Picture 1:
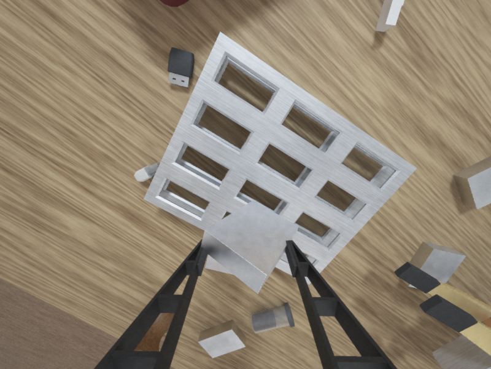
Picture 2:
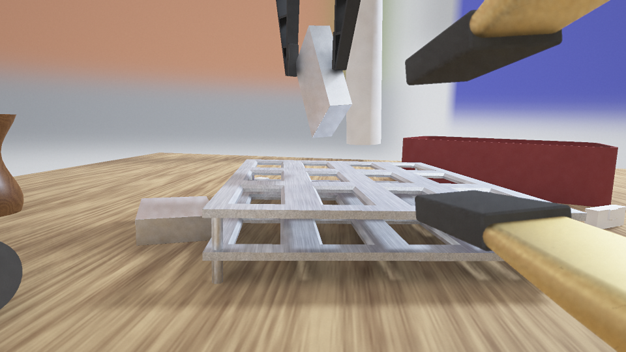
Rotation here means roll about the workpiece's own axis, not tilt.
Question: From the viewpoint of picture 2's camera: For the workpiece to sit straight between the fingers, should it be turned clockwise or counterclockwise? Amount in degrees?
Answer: clockwise, 19°
